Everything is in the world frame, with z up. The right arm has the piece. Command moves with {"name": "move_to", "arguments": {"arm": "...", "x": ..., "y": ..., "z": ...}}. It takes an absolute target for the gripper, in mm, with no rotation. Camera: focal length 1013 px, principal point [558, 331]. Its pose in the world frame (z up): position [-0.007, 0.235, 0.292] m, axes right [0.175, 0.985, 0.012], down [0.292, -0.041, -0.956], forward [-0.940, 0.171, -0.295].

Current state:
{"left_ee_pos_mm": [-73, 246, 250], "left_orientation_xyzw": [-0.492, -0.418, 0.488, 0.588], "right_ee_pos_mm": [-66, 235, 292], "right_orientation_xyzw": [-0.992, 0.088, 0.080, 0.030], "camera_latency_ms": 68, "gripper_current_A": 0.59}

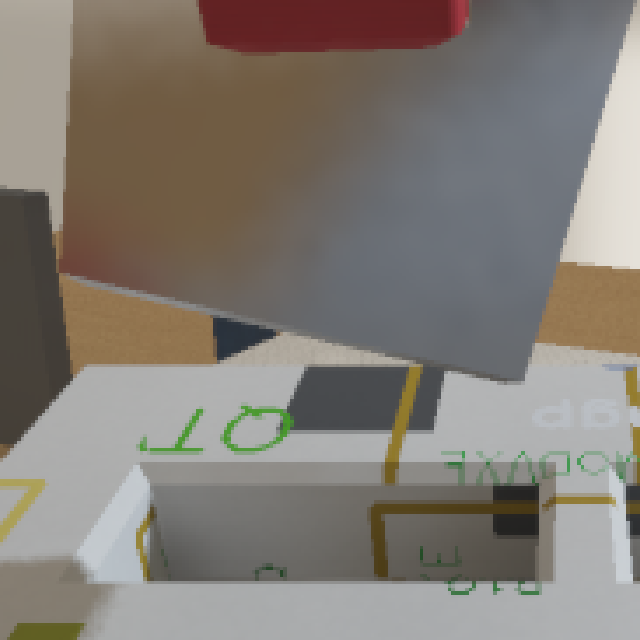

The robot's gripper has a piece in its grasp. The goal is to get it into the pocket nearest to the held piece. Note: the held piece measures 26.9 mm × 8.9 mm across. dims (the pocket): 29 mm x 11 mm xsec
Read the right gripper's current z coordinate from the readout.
292
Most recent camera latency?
68 ms
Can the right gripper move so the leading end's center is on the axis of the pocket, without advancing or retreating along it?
{"name": "move_to", "arguments": {"arm": "right", "x": -66, "y": 234, "z": 292}}
